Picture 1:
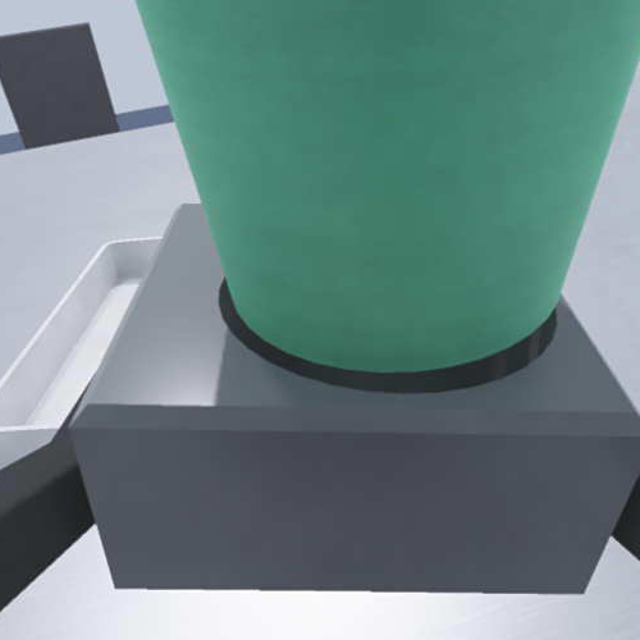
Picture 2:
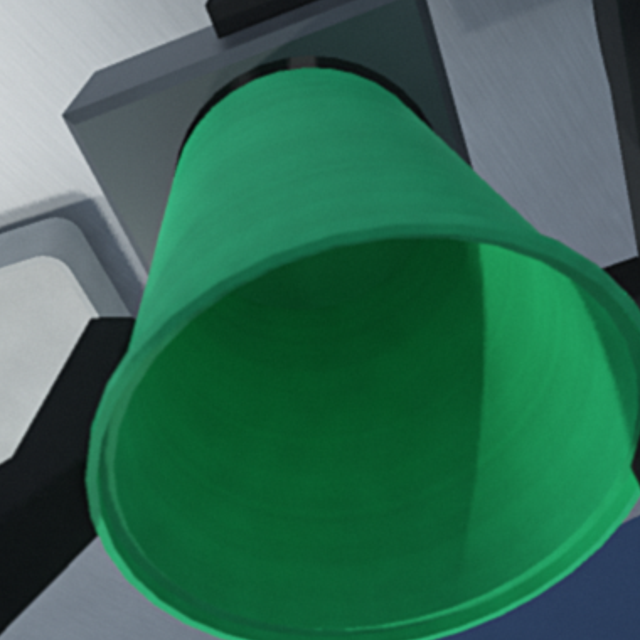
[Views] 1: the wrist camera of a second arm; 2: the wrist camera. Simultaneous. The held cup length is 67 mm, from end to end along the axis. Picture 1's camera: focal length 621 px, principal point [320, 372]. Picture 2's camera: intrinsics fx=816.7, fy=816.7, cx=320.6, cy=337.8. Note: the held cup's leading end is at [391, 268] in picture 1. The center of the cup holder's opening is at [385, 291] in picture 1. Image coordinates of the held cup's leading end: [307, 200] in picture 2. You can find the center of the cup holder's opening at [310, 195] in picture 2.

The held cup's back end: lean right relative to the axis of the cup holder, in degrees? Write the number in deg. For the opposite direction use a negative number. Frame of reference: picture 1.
-5.0
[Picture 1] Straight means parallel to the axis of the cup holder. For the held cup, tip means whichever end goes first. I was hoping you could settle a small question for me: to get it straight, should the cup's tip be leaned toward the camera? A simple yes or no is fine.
Yes
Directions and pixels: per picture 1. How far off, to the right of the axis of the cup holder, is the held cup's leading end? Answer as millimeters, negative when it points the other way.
0.6
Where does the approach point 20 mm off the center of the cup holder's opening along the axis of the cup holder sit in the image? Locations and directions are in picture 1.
[398, 150]
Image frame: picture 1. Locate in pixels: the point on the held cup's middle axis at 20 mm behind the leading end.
[391, 124]
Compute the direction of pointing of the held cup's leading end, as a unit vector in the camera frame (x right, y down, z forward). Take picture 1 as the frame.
[0.08, 0.76, 0.64]
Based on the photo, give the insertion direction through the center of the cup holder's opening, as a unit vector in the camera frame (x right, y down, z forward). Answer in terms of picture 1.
[-0.02, 0.81, 0.59]
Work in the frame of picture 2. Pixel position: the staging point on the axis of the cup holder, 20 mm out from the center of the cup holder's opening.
[314, 244]
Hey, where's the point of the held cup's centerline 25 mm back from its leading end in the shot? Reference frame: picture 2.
[329, 276]
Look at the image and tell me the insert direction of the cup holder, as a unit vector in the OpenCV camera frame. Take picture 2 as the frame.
[-0.04, -0.53, 0.85]
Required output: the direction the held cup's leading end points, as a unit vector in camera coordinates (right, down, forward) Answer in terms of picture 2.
[-0.14, -0.58, 0.80]
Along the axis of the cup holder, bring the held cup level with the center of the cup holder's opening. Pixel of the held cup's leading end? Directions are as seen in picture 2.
[307, 193]
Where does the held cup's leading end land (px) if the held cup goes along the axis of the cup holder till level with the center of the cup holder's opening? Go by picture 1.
[389, 290]
